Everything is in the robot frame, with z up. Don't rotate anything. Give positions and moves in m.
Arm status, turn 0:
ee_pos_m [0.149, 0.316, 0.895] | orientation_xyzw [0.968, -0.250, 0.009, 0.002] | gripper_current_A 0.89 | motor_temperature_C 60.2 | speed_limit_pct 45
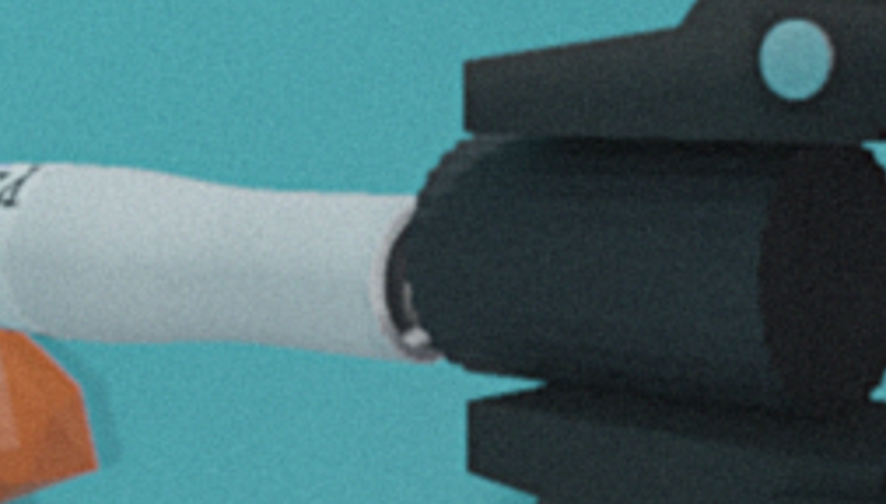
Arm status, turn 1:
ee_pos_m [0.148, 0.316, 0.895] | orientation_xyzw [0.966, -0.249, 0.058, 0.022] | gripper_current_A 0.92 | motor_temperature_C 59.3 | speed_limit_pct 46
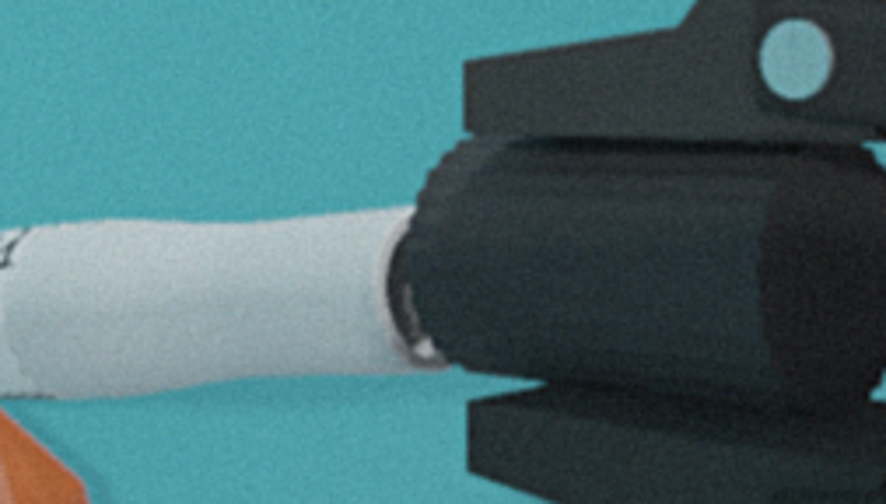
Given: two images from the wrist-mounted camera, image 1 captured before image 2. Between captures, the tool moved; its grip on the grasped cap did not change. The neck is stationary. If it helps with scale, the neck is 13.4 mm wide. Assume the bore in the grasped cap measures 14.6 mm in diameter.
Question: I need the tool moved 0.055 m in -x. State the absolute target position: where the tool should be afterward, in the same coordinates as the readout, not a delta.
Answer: [0.093, 0.316, 0.895]
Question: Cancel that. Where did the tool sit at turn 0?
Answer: [0.149, 0.316, 0.895]
